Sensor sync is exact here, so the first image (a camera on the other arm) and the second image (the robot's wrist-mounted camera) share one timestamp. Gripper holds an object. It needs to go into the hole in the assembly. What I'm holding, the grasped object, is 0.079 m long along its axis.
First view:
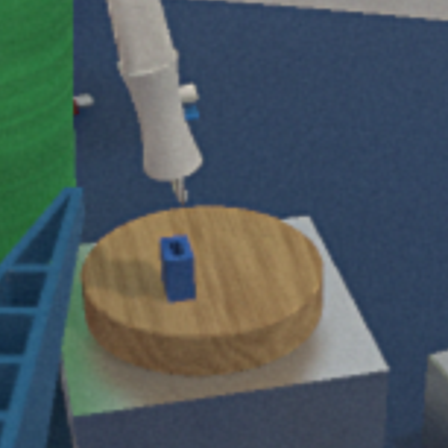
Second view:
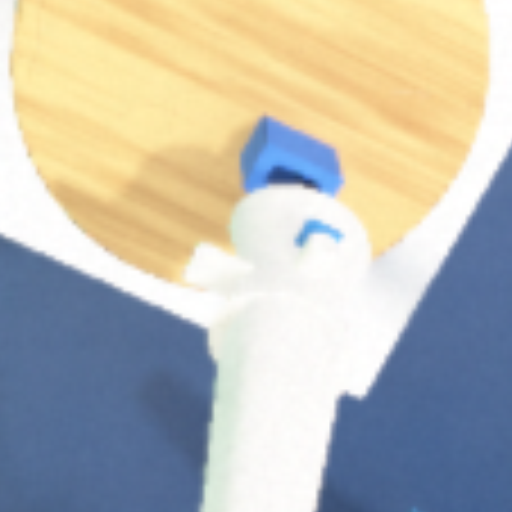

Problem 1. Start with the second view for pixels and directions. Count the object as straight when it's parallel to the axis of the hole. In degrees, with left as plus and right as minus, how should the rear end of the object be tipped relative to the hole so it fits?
-8.6°
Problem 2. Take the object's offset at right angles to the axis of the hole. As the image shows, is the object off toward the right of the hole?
Yes
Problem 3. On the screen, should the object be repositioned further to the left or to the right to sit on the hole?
It should be repositioned further to the left.
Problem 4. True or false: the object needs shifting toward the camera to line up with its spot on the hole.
False
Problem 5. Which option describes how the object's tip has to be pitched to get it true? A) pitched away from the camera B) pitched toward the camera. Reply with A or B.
A
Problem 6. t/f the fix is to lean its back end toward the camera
true
